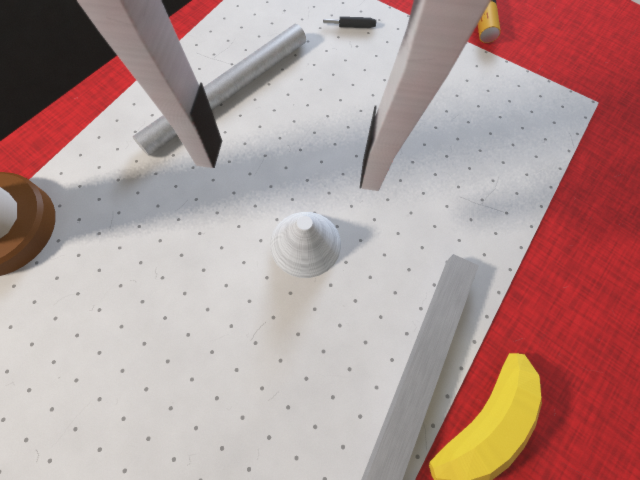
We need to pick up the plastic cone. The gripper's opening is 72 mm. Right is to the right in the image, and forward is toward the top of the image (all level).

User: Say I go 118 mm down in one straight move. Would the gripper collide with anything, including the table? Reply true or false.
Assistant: false
